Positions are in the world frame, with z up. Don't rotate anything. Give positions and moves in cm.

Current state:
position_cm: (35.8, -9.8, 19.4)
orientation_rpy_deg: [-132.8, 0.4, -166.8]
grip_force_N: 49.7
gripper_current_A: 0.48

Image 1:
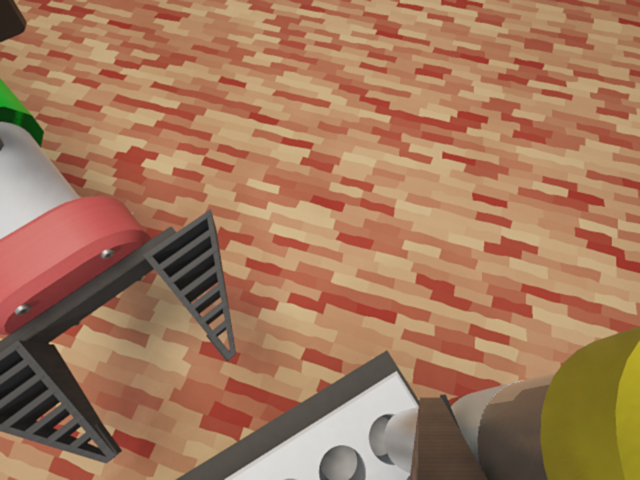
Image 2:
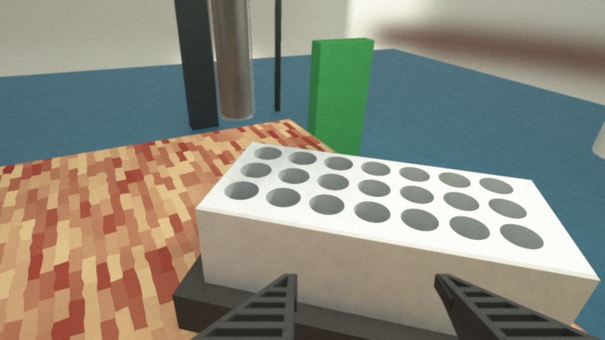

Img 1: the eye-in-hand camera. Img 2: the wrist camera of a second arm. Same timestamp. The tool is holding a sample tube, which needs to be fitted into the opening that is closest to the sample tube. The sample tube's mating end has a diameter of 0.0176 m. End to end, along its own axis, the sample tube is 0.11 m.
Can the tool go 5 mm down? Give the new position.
(35.8, -9.8, 18.9)
